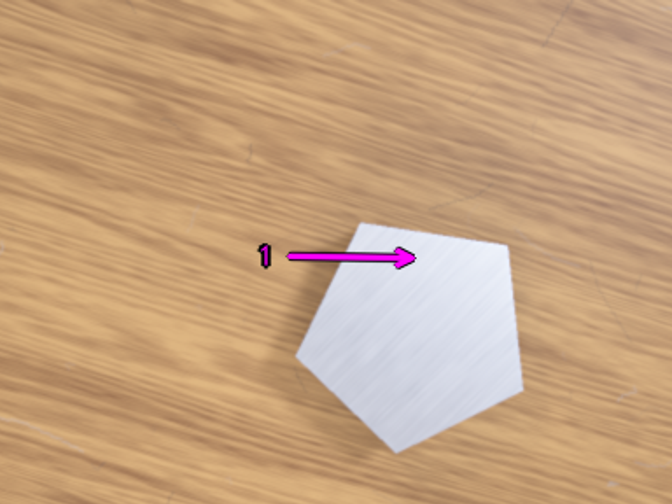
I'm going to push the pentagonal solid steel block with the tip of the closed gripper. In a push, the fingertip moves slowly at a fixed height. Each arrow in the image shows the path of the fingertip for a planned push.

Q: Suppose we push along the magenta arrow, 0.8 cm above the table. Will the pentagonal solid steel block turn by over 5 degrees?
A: Yes
